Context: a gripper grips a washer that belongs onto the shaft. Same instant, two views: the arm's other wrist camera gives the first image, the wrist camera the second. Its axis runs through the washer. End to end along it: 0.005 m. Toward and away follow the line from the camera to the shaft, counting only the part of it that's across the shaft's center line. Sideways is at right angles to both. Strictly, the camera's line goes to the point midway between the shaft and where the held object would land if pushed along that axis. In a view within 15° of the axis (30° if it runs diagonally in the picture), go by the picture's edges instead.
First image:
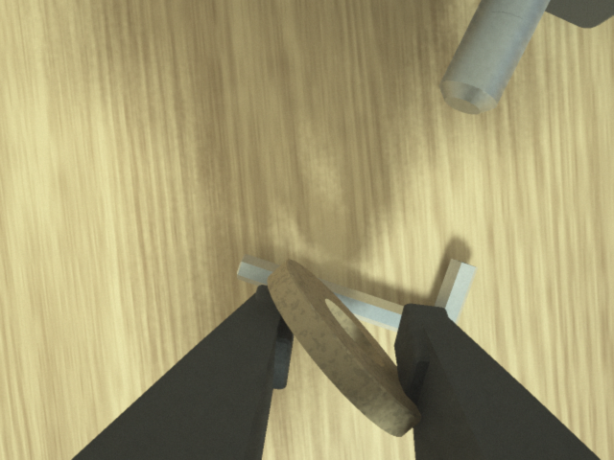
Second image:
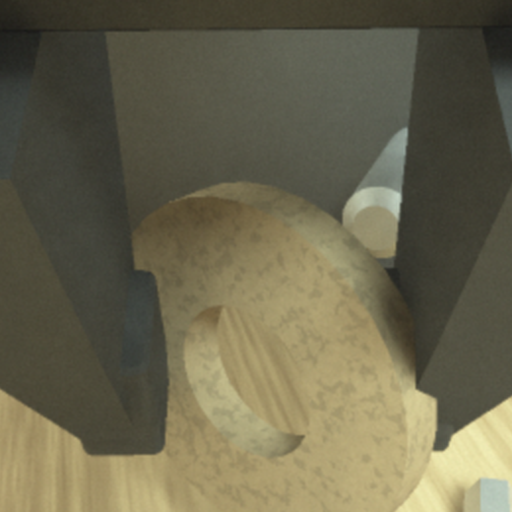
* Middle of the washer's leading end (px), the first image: (354, 331)
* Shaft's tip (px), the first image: (462, 106)
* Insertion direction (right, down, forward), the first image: [0.43, -0.90, -0.09]
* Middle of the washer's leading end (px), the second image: (276, 363)
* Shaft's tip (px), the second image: (375, 228)
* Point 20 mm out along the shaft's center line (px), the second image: (340, 290)
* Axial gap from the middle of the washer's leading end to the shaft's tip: 44.9 mm
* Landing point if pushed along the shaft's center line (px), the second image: (377, 199)
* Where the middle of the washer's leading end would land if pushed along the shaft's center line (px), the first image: (469, 100)
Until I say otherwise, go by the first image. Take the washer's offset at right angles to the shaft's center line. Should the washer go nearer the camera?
No
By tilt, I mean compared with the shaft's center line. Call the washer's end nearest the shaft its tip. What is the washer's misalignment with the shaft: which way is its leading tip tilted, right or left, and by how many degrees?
Right, 21 degrees
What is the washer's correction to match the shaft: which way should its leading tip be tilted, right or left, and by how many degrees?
Left, 21 degrees
